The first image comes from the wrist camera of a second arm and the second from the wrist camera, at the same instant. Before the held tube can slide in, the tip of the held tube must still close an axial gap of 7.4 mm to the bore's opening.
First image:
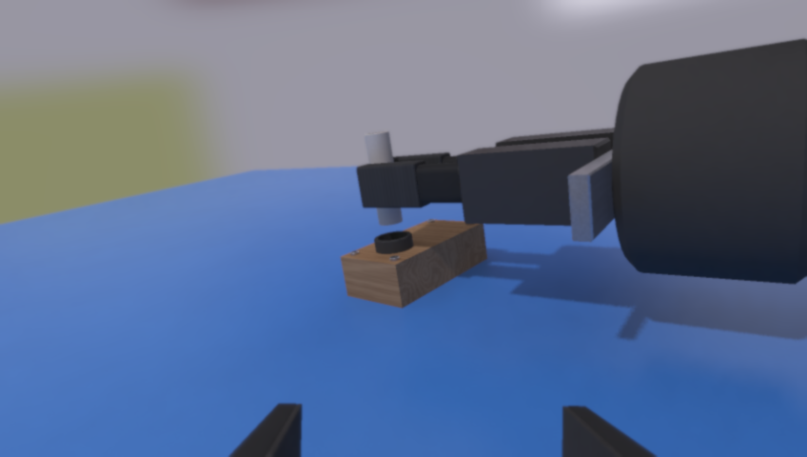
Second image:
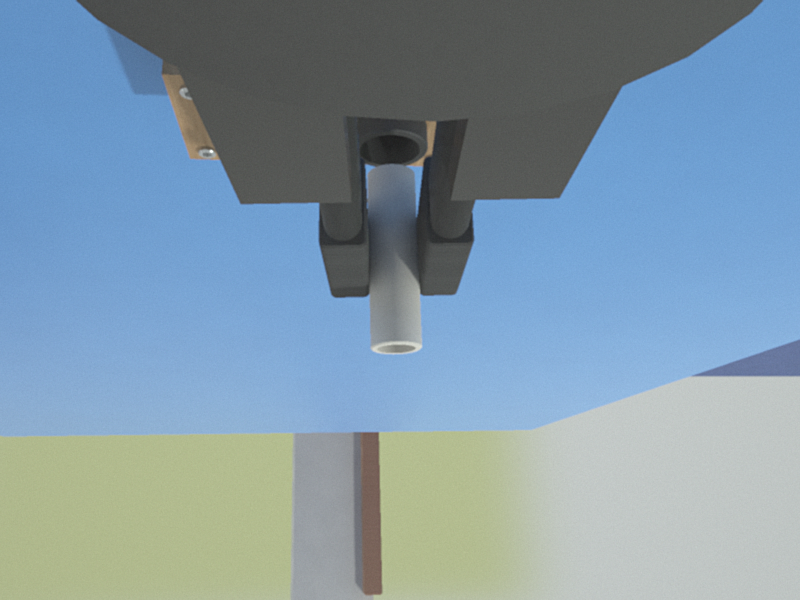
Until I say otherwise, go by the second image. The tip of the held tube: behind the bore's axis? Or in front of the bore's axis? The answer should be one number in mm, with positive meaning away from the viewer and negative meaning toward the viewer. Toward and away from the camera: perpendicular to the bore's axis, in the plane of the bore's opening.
0
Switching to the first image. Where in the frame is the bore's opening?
(392, 236)
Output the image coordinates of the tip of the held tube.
(390, 222)
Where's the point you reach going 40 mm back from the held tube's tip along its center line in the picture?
(378, 145)
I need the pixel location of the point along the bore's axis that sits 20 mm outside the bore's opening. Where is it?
(386, 198)
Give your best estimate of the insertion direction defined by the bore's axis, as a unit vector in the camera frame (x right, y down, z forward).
[0.15, 0.96, 0.24]
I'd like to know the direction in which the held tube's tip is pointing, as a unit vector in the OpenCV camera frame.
[0.15, 0.96, 0.24]
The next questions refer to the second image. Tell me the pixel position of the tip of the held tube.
(391, 175)
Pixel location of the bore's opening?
(389, 150)
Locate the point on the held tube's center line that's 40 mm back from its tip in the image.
(395, 324)
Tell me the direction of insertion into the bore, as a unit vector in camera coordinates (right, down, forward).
[-0.03, -0.96, 0.29]
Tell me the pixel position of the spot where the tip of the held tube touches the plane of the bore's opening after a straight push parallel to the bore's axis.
(390, 150)
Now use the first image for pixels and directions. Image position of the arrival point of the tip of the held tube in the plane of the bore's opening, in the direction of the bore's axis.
(393, 236)
